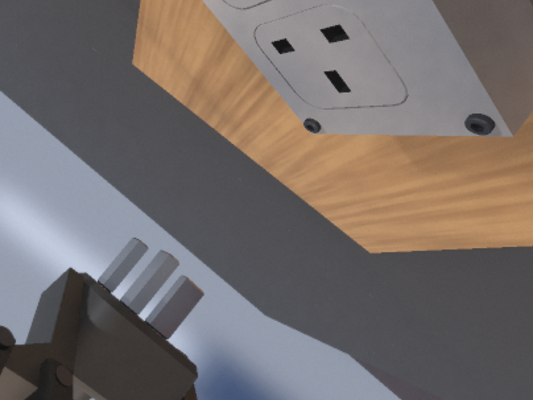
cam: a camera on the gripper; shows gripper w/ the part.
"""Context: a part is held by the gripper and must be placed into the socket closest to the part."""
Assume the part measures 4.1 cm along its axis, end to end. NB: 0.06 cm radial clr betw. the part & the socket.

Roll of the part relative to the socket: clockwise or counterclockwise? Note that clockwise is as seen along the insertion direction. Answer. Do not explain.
counterclockwise
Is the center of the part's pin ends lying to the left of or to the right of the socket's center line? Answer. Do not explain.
right
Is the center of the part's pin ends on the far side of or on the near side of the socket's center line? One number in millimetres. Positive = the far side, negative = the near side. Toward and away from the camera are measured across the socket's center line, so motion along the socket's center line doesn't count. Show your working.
Leading end at (176, 268), socket at (324, 64)
Gap along the axis ≈ 76.5 mm
Pushed straight in, it lands at (331, 74)
Its miss has a component of 4.2 px to the far side
Scale that way ≈ 1.92 px/mm
Offset = 4.2 / 1.92 = 2.2 mm
Answer: 2.2
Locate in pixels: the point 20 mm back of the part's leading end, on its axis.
(133, 321)
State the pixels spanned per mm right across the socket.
3.3
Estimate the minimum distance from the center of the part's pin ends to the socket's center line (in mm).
4.2
